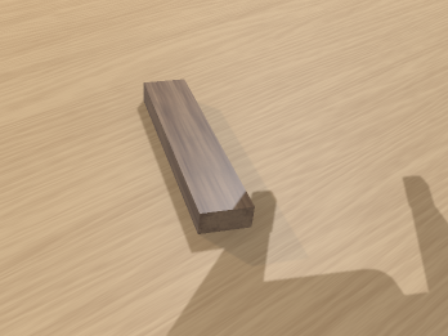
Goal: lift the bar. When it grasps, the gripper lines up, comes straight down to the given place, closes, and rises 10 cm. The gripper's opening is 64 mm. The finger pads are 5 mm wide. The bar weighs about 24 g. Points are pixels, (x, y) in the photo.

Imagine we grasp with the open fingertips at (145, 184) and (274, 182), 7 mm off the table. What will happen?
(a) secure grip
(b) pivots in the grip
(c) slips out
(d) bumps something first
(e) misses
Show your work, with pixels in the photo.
Way in: clear.
The fingers overlap it by 5 mm from their tips.
Width at the pads: 26 mm
Once gripped, the pads press on it about 10° from head-on.
Weight: about 24 g
Center of mass: (190, 144), 36 mm horizontally from the middle of where it's gripped
The pads can hold that.
Answer: a
